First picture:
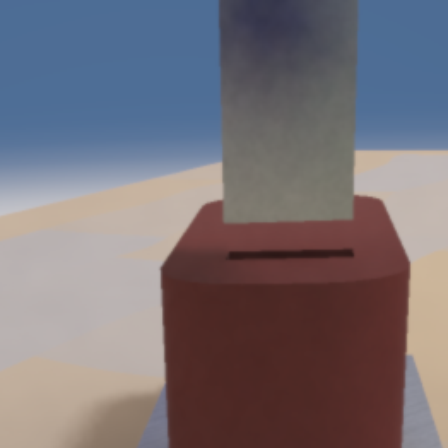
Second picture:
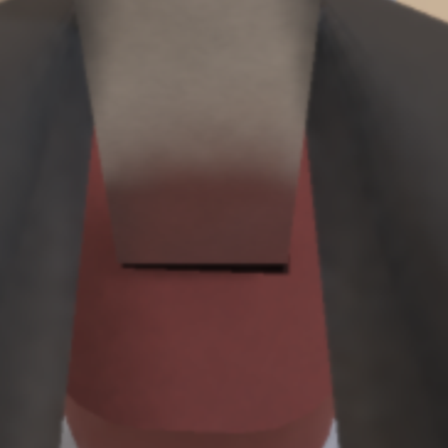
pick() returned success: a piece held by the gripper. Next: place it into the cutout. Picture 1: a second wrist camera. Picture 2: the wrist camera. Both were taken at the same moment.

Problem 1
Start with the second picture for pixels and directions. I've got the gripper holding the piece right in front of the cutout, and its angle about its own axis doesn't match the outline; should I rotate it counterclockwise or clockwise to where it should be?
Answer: Rotate it 2° clockwise.
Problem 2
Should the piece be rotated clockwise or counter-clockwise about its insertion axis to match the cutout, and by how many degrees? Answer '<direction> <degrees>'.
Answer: clockwise 2
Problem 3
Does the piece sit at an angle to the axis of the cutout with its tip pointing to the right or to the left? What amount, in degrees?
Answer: 0 degrees
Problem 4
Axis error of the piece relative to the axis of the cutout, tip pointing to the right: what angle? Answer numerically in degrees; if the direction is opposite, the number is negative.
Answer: 0
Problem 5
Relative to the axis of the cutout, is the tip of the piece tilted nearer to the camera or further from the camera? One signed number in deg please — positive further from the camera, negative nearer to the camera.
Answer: 0
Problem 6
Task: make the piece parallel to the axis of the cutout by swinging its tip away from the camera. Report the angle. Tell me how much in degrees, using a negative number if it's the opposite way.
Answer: 0
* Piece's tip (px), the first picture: [287, 218]
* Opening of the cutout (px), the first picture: [289, 254]
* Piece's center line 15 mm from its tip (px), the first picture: [287, 78]
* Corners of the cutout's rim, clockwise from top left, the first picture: [228, 251], [352, 249], [354, 257], [225, 259]
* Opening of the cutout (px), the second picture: [206, 242]
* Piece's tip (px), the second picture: [202, 234]
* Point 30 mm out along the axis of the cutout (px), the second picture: [204, 100]
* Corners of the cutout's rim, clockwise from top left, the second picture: [125, 211], [289, 217], [288, 274], [121, 268]
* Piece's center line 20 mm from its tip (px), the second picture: [200, 142]
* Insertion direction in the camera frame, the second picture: [0.01, 0.47, 0.88]
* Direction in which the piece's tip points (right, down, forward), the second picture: [0.01, 0.47, 0.88]
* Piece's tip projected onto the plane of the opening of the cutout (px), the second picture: [202, 251]
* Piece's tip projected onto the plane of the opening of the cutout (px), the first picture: [287, 255]
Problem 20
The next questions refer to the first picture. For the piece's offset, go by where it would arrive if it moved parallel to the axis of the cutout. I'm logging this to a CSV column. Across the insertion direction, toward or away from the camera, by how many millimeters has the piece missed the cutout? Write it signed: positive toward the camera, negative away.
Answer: 1
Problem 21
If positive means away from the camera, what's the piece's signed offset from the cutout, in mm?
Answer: -1 mm
